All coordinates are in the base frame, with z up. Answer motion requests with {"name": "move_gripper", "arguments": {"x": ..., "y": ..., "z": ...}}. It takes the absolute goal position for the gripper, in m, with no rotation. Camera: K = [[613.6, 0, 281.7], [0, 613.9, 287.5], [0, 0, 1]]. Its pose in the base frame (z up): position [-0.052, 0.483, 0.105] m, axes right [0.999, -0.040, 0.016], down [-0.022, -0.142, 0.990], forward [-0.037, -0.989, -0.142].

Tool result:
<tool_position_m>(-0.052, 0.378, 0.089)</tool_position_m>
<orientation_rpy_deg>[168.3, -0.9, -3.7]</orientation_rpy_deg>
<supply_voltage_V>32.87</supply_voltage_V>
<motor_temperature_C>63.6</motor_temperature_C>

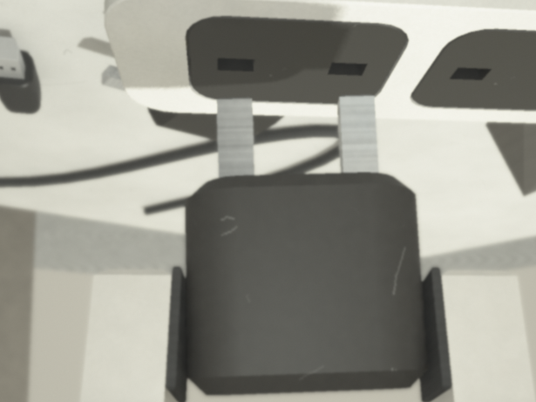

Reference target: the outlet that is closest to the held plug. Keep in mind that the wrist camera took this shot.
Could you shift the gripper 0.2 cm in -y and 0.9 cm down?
{"name": "move_gripper", "arguments": {"x": -0.052, "y": 0.376, "z": 0.080}}
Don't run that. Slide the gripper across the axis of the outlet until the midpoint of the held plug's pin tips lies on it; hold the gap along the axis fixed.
{"name": "move_gripper", "arguments": {"x": -0.053, "y": 0.371, "z": 0.089}}
